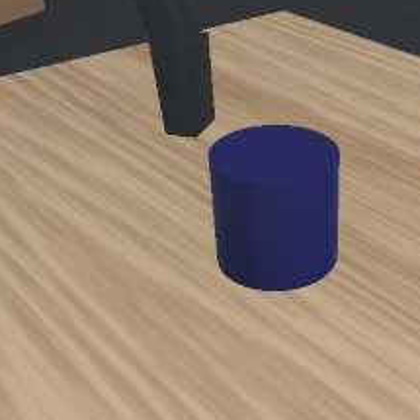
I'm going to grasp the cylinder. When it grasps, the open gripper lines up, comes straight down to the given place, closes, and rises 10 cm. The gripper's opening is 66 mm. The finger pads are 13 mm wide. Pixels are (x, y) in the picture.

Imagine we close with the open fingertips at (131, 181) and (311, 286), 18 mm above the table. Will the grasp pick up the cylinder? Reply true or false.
false
